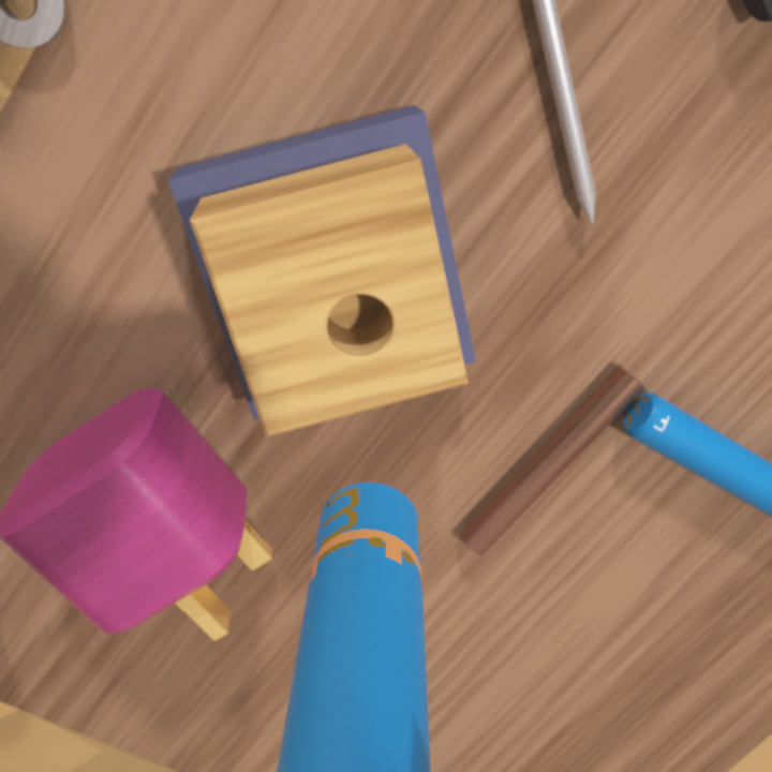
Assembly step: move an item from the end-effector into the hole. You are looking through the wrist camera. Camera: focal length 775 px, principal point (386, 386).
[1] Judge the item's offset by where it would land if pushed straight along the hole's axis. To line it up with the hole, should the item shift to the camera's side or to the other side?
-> the camera's side
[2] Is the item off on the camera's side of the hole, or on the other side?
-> the other side
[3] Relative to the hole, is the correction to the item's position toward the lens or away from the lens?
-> Toward the lens
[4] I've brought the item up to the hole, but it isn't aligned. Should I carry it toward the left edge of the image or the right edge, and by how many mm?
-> The right edge, 4.2 mm
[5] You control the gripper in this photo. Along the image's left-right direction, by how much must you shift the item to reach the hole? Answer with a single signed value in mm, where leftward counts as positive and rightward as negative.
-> -4.2 mm
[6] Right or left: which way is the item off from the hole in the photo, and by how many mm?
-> Left, 4.2 mm
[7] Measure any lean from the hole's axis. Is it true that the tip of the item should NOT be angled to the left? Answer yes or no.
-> no
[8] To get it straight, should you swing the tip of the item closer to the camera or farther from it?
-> closer
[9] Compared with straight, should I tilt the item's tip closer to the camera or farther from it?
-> Closer to the camera.
